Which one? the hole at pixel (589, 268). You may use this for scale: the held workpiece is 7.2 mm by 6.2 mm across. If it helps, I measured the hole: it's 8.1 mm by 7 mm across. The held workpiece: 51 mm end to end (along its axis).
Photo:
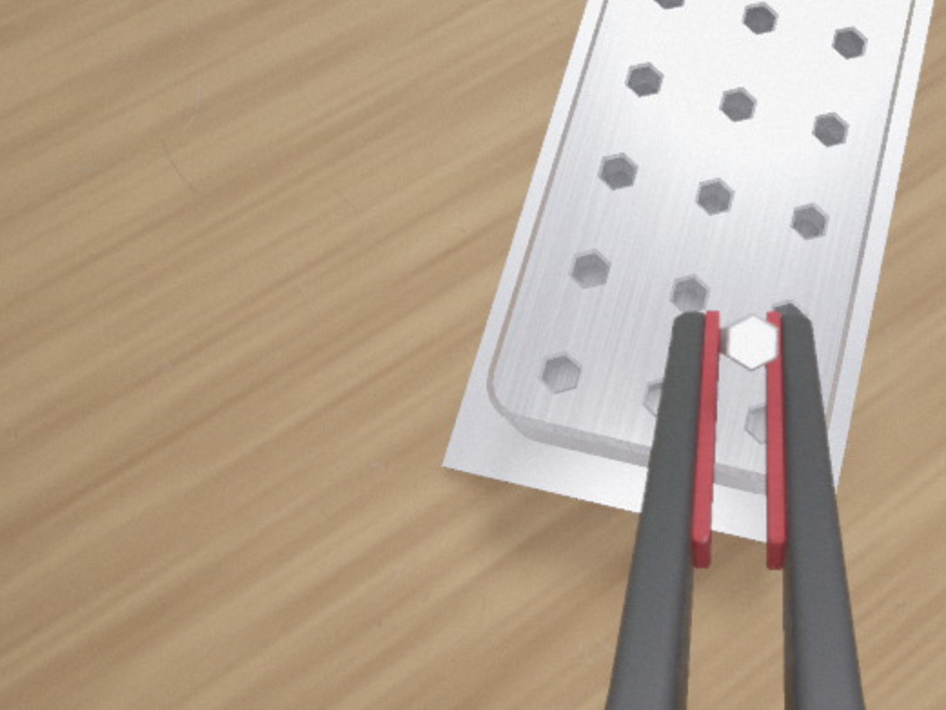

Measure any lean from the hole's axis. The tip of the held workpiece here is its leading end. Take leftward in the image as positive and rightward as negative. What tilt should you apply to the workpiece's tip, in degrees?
3°

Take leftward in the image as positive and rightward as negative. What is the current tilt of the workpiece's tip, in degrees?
-3°

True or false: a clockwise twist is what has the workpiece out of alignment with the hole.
False

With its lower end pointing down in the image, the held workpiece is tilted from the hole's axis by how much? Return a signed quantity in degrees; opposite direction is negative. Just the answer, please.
-13

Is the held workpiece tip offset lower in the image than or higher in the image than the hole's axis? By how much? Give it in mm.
23 mm lower

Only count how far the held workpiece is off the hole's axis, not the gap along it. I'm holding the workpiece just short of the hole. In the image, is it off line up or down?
down
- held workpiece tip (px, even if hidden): (732, 340)
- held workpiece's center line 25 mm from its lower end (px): (740, 341)
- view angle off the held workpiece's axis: 3°
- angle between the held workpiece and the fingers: 44°
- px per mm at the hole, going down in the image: 4.4
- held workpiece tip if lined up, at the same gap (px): (579, 212)
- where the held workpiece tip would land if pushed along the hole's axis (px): (717, 375)
